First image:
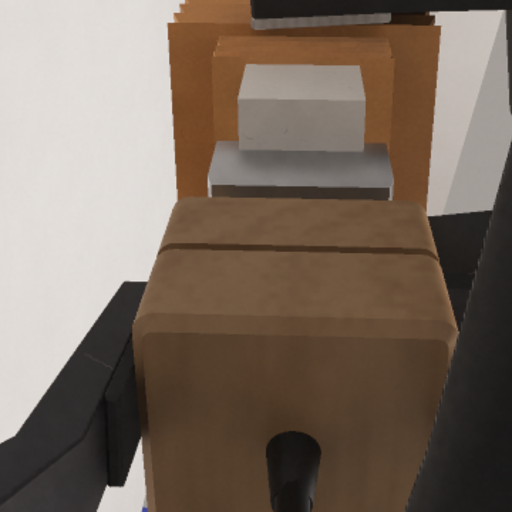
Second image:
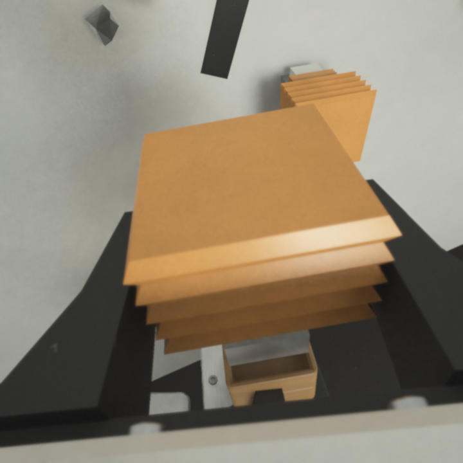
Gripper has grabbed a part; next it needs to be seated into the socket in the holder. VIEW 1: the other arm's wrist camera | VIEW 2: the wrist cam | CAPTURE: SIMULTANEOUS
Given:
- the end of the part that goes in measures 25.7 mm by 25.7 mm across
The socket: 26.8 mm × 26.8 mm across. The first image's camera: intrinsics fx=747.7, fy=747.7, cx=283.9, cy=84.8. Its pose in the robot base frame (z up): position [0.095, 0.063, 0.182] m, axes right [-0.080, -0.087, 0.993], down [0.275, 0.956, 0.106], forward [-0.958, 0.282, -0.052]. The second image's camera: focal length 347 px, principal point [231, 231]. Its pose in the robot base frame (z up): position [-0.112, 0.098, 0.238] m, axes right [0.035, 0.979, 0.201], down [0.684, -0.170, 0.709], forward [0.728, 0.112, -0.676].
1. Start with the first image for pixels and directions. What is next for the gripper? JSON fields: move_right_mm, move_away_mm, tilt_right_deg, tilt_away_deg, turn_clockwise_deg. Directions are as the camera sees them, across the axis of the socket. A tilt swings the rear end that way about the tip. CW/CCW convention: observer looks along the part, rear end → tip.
{"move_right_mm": 0.0, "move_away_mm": 0.1, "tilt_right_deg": 0, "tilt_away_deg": 0, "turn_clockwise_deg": 0}

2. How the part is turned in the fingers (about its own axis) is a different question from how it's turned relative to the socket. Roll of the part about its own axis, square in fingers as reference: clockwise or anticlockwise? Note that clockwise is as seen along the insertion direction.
Anticlockwise
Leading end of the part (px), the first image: [299, 262]
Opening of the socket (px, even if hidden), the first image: [298, 302]
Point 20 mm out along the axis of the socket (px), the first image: [300, 222]
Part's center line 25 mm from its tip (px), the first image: [301, 178]
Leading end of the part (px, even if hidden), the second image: [262, 325]
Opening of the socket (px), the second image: [264, 338]
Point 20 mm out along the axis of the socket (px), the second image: [260, 308]
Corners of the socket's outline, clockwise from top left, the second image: [224, 313], [291, 301], [310, 367], [232, 381]
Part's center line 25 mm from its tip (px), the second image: [256, 282]
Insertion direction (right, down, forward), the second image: [0.13, 0.70, 0.70]
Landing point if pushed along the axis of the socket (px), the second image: [263, 338]
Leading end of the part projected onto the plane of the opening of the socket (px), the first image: [298, 302]
